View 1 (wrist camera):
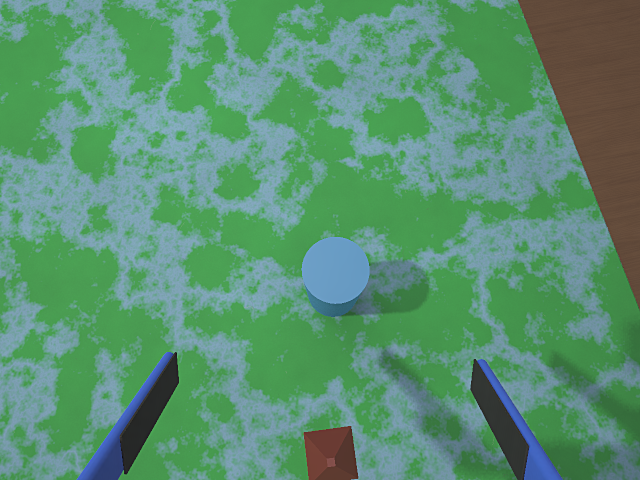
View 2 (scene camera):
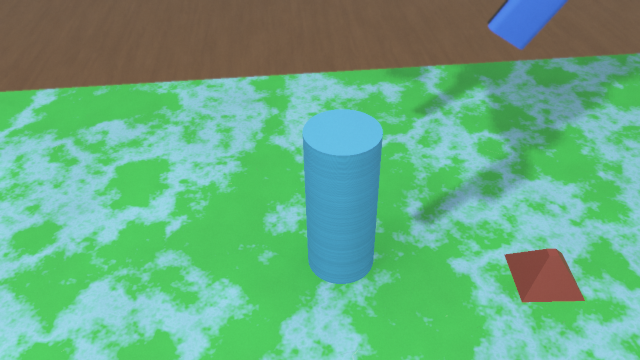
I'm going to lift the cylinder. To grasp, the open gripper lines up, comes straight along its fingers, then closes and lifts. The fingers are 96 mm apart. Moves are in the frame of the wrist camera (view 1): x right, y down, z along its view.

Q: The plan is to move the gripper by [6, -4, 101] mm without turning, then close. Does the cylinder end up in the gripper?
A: No

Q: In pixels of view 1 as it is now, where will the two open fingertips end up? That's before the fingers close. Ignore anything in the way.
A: [248, 306] and [419, 310]
